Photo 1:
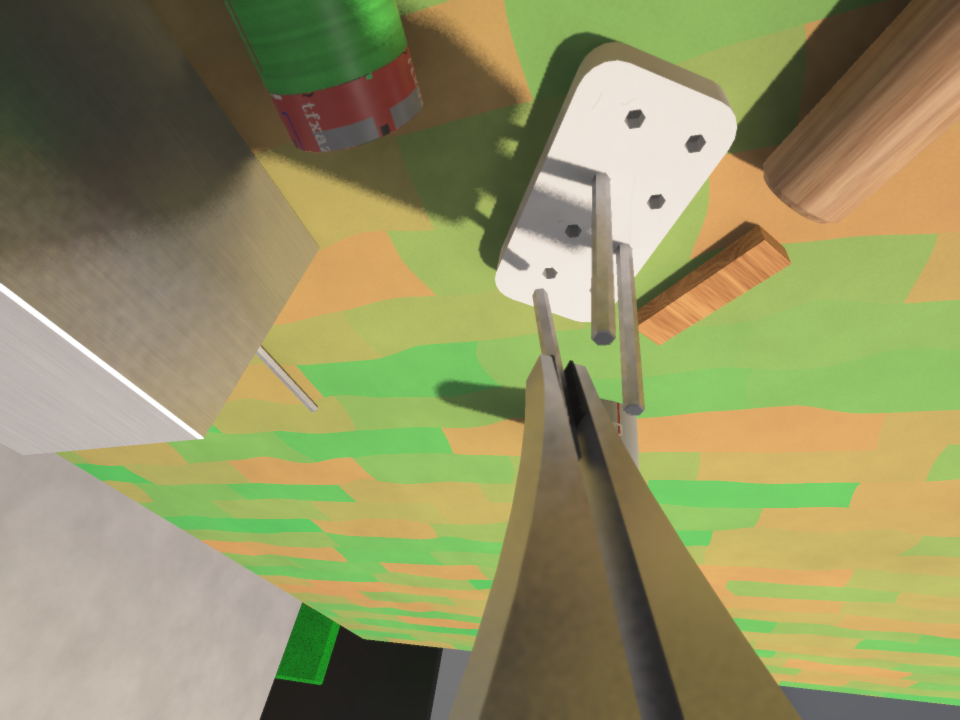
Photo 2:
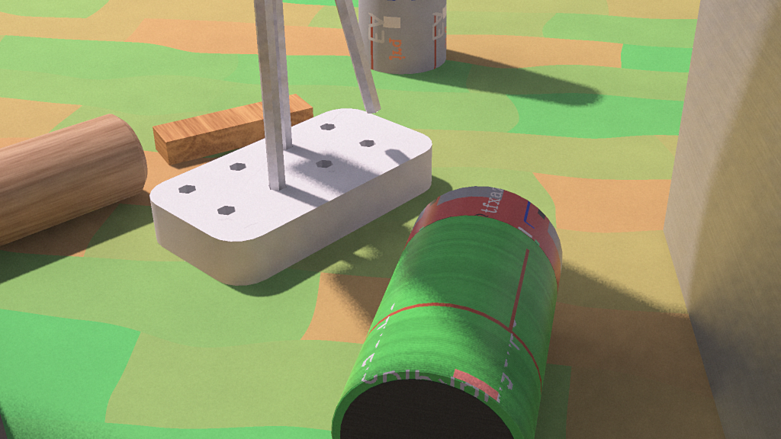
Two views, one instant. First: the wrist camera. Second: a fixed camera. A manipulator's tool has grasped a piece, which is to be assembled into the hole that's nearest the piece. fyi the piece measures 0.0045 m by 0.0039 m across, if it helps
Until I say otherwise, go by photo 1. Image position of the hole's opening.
(549, 273)
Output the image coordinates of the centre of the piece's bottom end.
(539, 293)
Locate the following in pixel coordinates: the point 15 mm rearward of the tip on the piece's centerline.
(545, 322)
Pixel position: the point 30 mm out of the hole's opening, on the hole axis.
(543, 344)
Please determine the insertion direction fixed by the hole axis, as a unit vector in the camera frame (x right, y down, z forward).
[0.15, -0.74, 0.65]
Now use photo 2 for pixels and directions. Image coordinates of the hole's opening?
(367, 143)
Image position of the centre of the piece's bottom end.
(373, 110)
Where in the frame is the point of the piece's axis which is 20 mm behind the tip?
(355, 43)
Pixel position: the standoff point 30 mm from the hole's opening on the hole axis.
(365, 39)
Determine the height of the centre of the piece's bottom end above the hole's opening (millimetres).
10.7
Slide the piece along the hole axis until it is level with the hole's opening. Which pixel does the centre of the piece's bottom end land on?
(374, 146)
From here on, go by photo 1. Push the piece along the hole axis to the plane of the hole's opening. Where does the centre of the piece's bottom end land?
(542, 270)
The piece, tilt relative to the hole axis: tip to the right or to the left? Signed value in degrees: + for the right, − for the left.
-8.8
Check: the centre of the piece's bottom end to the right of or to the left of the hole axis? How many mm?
2.4 mm left
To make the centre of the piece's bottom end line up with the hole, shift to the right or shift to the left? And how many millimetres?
2.4 mm right
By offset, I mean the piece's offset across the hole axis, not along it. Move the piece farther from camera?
Yes
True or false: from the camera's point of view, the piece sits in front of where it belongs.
True
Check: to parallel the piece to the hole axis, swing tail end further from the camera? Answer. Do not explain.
yes
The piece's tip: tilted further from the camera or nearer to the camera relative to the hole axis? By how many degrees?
10.4 degrees further
